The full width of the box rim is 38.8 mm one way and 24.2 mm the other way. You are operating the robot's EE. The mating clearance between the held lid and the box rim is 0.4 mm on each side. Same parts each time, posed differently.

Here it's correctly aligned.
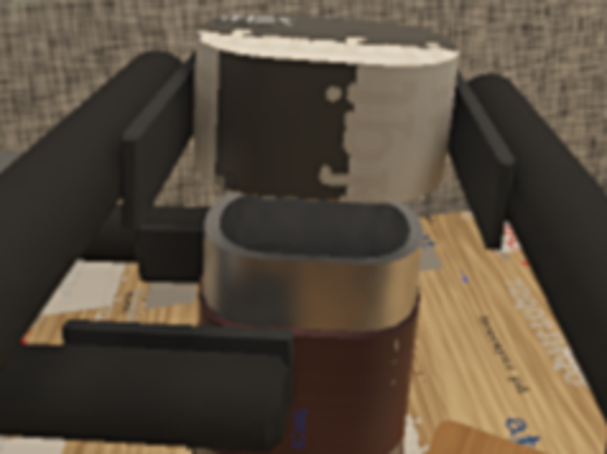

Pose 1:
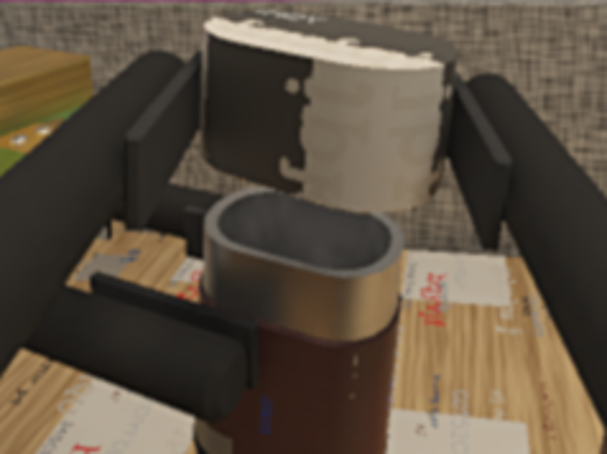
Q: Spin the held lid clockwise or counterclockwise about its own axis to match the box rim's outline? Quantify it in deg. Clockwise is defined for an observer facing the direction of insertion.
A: counterclockwise, 6°
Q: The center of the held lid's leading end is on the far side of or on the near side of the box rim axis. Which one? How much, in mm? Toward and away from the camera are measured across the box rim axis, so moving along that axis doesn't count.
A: near side, 7 mm
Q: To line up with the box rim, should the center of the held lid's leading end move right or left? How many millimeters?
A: left, 2 mm
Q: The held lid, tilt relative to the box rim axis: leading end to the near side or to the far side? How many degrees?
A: near side, 1°
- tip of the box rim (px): [304, 227]

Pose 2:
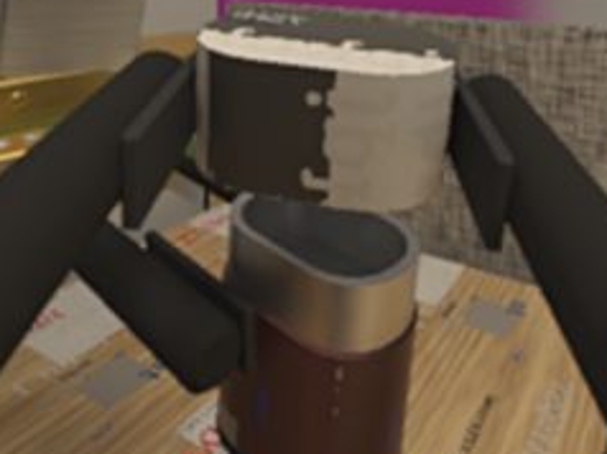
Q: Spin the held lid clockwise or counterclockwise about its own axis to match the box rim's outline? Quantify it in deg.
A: clockwise, 30°
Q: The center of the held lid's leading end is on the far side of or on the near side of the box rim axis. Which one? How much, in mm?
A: near side, 4 mm
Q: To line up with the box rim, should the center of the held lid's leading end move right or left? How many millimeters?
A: right, 1 mm
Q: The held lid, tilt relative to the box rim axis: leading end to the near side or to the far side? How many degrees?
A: far side, 2°
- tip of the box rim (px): [322, 225]

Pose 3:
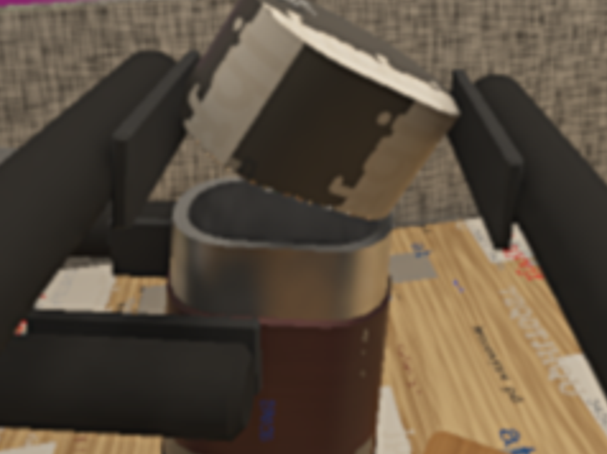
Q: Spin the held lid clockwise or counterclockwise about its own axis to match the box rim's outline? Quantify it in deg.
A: clockwise, 24°
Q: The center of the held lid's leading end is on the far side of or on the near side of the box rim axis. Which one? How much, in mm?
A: 0 mm
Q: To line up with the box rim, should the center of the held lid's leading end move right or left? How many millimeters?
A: 0 mm
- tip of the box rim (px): [285, 210]

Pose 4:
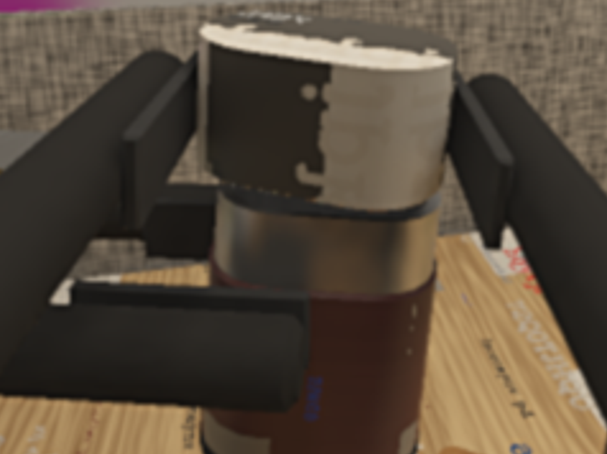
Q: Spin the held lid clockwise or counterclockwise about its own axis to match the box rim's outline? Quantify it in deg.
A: counterclockwise, 14°
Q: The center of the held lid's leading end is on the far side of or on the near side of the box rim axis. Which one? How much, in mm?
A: far side, 1 mm
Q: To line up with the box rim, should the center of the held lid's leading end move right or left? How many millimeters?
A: right, 2 mm
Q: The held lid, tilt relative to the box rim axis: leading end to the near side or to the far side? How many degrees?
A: far side, 3°
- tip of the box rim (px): [330, 184]

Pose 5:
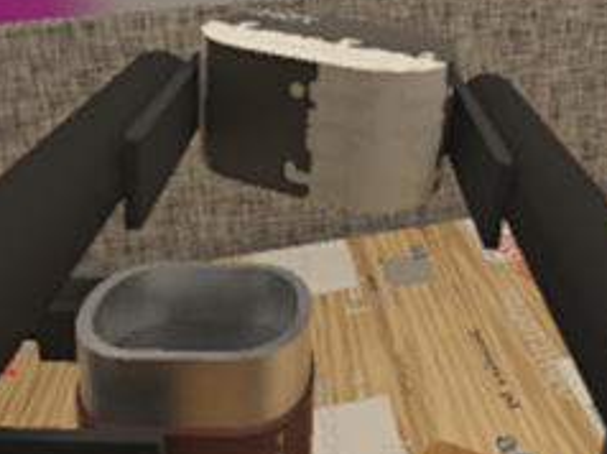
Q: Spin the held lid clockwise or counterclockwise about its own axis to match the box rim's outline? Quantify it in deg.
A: counterclockwise, 22°
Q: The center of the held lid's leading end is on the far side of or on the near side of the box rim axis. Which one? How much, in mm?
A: far side, 5 mm
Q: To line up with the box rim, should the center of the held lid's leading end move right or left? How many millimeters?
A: left, 21 mm
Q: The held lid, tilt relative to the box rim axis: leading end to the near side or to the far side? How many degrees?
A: 0°
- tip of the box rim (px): [198, 305]

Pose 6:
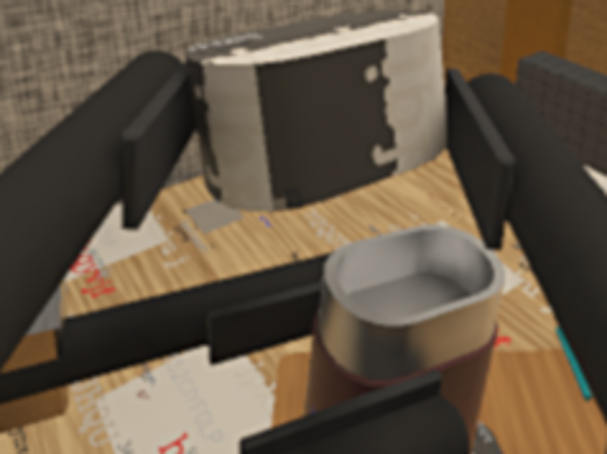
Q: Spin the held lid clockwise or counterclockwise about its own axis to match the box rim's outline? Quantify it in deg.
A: clockwise, 3°
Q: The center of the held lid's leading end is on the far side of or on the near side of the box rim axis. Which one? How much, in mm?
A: near side, 12 mm
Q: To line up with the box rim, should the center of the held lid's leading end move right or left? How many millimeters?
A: right, 19 mm
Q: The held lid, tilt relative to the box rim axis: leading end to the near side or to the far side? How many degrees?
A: near side, 6°
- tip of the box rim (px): [416, 268]

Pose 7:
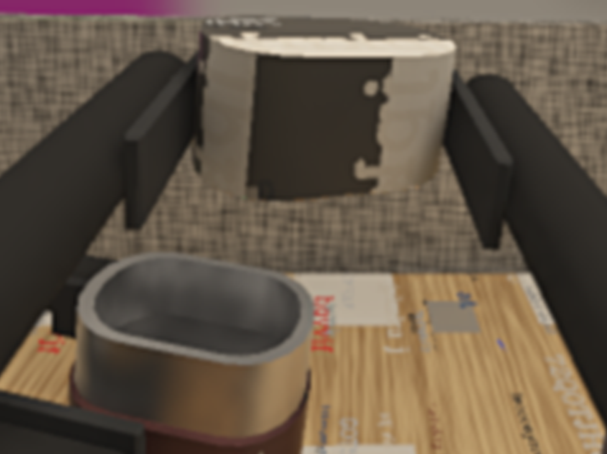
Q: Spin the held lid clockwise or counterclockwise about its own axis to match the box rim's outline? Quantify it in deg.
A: clockwise, 31°
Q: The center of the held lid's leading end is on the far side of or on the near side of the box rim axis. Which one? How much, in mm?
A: far side, 7 mm
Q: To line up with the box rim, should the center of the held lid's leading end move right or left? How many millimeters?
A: left, 17 mm
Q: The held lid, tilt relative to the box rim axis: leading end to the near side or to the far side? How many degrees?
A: 0°
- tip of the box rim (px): [200, 301]
